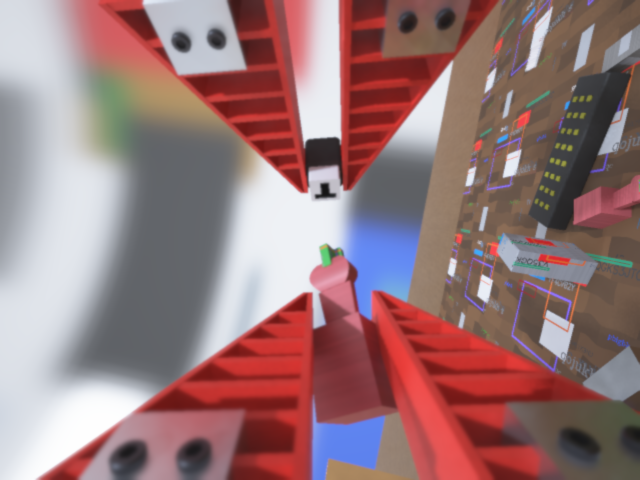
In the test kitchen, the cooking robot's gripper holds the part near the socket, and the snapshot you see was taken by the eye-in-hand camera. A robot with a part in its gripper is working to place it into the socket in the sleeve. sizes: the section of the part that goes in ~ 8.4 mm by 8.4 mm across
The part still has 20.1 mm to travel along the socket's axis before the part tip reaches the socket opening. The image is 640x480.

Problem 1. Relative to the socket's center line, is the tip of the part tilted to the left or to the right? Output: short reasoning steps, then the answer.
Tip at (328, 249)
50 mm back along its center line: (357, 390)
If it were straight, that would be at (334, 393)
The difference has a component of 22.7 px to the right
At about 3.47 px/mm, that's 22.7 / 3.47 = 6.5 mm
Its back end leans asin(6.5 / 50) = 7° that way, so its tip points to the left
So: Left
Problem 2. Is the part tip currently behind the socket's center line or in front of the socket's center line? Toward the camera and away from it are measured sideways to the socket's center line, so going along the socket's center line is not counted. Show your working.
Tip at (328, 249), socket at (325, 190)
Gap along the axis ≈ 20.1 mm
Pushed straight in, it lands at (326, 208)
Its miss has a component of 18.0 px away from the viewer
Scale that way ≈ 1.7 px/mm
Offset = 18.0 / 1.7 = 10.6 mm
So: Behind
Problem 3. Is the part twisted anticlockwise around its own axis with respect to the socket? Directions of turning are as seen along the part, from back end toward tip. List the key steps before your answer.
Across its tip, its midline runs from (319, 253) to (337, 244)
Matched to the socket, that would run from (317, 250) to (338, 247)
So it's rolled about 27° anticlockwise
So: Yes
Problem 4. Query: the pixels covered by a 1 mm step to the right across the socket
2.6
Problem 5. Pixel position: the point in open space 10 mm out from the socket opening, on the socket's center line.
(326, 210)
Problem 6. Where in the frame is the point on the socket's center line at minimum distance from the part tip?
(327, 232)
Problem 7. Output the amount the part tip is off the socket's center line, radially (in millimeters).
10.6 mm
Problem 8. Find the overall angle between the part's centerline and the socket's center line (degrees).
8 degrees
